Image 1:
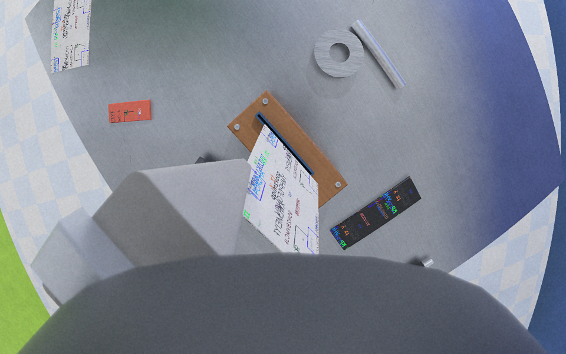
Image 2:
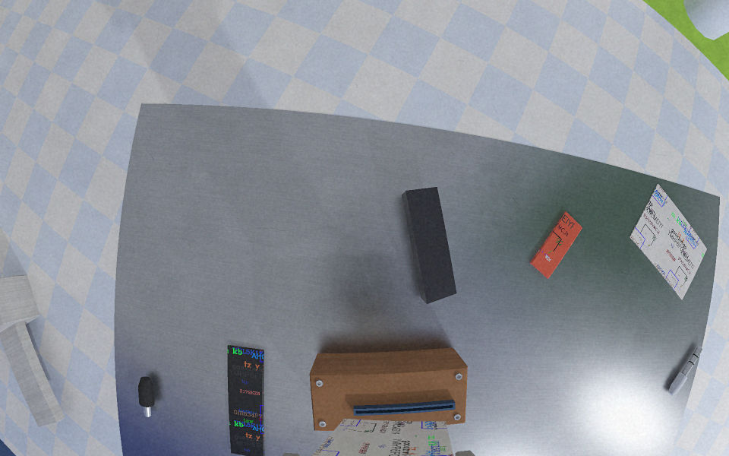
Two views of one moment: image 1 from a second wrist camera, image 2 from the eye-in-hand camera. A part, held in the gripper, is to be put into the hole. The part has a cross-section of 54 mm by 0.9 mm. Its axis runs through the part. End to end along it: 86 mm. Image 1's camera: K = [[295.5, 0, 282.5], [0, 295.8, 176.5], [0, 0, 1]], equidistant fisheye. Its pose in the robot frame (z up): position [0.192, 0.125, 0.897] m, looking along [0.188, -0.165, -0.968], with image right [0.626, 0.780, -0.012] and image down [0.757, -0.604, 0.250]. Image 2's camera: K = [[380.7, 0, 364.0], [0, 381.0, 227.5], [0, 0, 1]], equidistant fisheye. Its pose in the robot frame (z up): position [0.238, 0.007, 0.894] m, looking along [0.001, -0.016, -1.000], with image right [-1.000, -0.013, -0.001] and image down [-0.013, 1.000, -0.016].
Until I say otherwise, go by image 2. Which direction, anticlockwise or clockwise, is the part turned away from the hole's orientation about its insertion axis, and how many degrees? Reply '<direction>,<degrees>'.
clockwise,2.0

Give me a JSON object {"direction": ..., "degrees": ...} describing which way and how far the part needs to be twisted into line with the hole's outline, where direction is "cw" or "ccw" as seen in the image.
{"direction": "ccw", "degrees": 2.0}

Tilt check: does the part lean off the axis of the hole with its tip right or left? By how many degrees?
Right, 5.8°

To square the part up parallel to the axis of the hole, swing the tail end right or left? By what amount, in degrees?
Right, 5.8°

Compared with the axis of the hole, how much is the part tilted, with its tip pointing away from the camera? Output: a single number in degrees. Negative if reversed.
+14.6

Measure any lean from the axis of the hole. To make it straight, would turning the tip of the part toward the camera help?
Yes

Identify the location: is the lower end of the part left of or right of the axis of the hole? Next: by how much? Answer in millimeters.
Left, 6.9 mm

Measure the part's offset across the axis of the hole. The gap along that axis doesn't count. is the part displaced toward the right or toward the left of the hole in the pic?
toward the left
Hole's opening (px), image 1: [285, 144]
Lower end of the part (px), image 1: [292, 155]
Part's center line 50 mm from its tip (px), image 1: [285, 198]
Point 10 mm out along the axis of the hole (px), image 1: [284, 147]
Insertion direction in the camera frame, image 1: [0.01, -0.25, 0.97]
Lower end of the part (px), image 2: [394, 421]
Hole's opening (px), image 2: [405, 410]
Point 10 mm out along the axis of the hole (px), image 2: [406, 418]
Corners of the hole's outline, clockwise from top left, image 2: [356, 410], [452, 405], [452, 407], [356, 413]
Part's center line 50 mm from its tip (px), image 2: [385, 452]
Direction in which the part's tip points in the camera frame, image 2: [0.15, 0.24, 0.96]
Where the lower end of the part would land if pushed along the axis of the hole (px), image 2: [392, 411]
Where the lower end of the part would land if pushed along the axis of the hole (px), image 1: [291, 152]
